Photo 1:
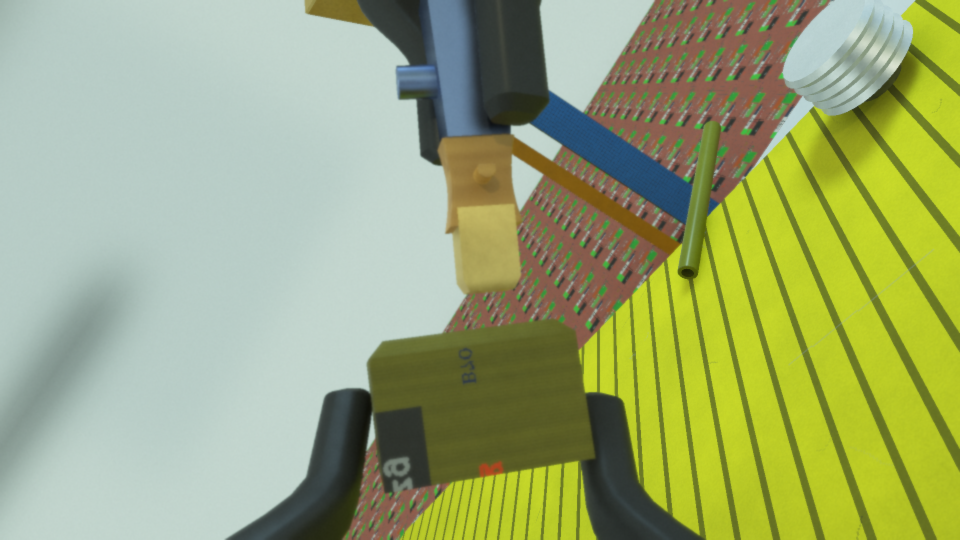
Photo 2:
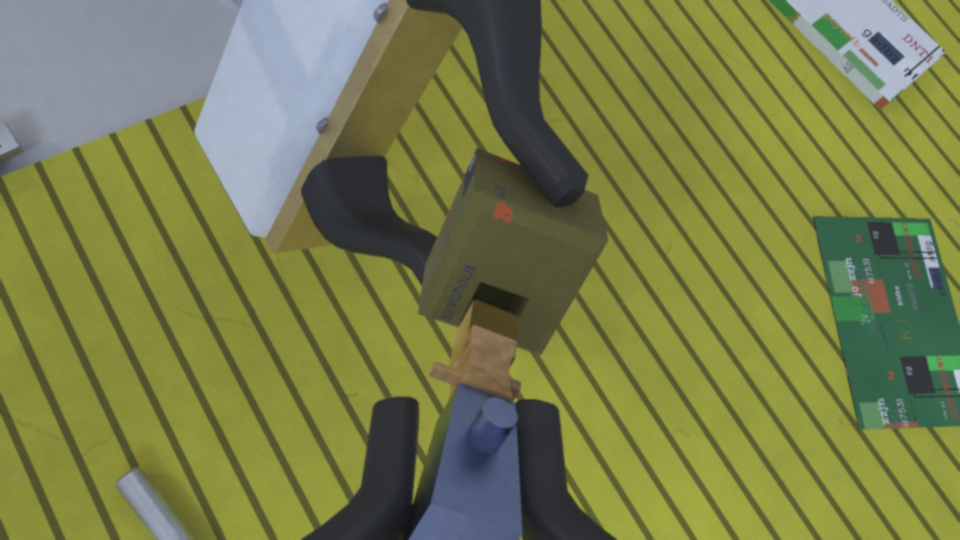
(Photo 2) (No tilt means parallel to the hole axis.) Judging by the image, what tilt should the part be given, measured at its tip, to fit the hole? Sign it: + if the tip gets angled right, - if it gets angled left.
-4°
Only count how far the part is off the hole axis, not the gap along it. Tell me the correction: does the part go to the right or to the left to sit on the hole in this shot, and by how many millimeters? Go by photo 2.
To the right, 1.5 millimeters
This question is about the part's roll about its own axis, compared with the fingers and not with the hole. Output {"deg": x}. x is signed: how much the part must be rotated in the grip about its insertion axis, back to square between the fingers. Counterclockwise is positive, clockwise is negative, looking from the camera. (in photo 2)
{"deg": 21}
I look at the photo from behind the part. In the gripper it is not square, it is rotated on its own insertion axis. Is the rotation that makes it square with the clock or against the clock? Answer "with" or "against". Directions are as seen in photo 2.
against
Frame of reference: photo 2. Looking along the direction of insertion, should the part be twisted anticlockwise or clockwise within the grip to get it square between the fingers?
anticlockwise
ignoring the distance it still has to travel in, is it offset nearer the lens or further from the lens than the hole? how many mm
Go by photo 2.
nearer the lens, 2.1 mm
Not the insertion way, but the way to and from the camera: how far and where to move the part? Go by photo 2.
2.1 mm farther from the camera
